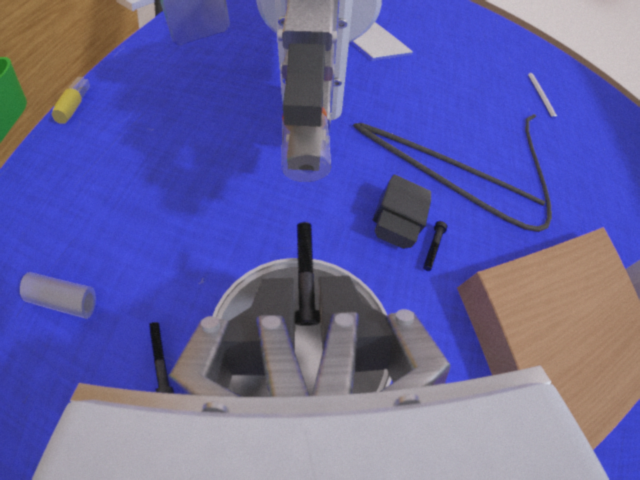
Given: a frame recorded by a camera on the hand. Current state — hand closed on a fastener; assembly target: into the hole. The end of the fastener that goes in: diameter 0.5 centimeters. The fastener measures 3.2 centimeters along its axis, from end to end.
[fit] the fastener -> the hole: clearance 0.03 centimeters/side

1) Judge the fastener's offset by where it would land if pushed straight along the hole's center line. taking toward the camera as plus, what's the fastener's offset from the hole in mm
-4.1 mm
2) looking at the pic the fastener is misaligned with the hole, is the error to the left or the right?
to the left
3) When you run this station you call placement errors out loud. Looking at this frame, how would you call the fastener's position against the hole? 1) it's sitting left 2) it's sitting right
1
